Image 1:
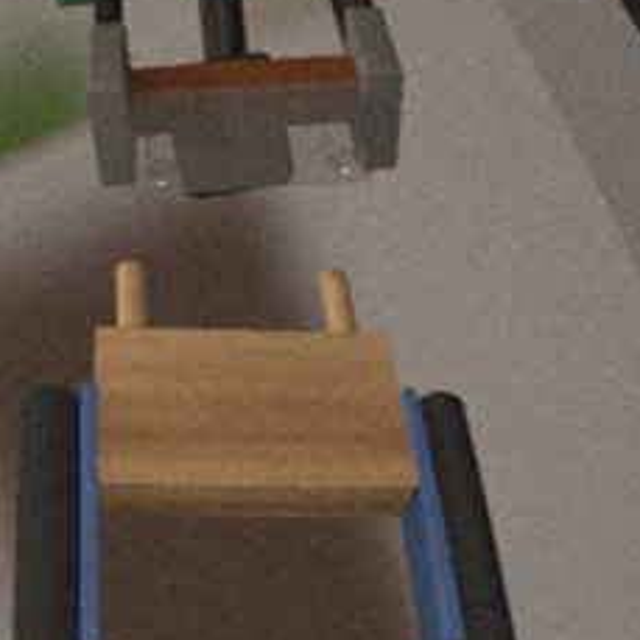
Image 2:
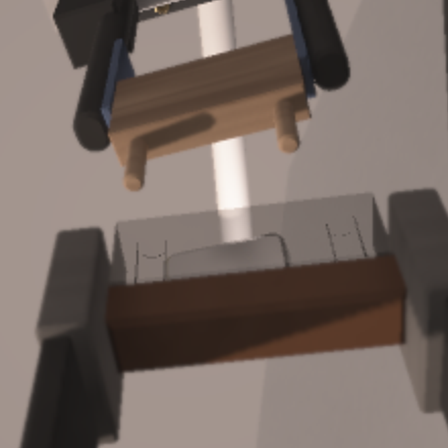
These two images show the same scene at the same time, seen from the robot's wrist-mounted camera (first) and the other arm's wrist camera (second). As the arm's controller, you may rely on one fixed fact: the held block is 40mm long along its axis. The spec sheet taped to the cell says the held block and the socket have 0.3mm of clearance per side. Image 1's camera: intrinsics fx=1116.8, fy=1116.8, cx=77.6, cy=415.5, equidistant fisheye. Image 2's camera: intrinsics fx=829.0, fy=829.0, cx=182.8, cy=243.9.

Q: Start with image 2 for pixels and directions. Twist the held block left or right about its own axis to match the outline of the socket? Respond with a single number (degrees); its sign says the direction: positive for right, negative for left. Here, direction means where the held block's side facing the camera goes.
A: +9

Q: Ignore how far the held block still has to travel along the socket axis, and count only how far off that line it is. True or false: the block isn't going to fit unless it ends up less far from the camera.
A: True

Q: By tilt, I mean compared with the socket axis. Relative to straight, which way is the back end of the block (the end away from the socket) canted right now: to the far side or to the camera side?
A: Camera side

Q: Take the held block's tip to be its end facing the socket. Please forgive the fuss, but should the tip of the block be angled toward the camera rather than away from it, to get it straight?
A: Yes

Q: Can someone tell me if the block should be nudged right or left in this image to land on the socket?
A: It should be nudged right.

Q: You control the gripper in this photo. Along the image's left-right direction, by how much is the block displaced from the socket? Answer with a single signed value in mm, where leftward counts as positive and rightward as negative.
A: +5 mm
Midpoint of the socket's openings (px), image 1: (253, 165)
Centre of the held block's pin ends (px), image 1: (232, 271)
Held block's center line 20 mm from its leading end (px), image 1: (244, 377)
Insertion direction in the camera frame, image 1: [0.03, -0.79, 0.62]
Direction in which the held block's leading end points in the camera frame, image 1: [0.00, -0.80, 0.60]
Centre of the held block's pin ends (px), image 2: (210, 165)
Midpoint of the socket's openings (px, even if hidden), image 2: (245, 233)
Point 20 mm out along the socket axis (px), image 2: (238, 170)
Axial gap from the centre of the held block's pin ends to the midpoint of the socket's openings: 26 mm
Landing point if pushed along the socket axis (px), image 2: (214, 244)
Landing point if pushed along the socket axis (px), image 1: (221, 160)
